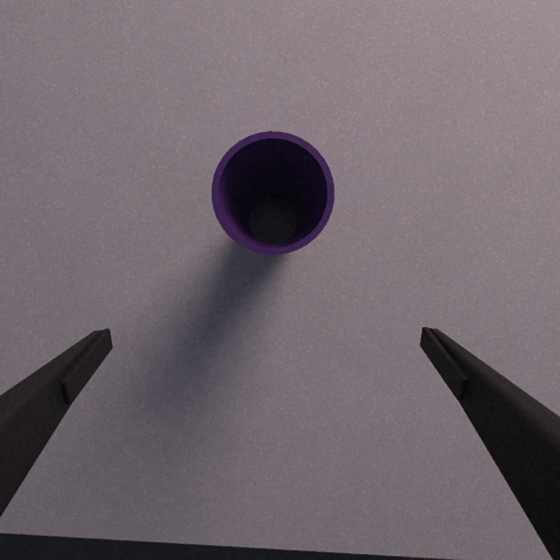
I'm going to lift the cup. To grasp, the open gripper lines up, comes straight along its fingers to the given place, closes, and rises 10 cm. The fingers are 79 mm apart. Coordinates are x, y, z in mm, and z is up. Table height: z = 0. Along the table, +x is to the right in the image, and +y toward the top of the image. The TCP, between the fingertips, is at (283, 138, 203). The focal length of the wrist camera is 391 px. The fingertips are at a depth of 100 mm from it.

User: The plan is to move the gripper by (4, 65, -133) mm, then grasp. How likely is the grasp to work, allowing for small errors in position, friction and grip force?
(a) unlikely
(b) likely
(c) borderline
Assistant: b

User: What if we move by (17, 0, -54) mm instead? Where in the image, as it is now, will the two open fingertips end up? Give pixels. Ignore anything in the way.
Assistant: (212, 315) and (411, 314)

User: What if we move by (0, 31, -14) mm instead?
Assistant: (131, 222) and (402, 221)
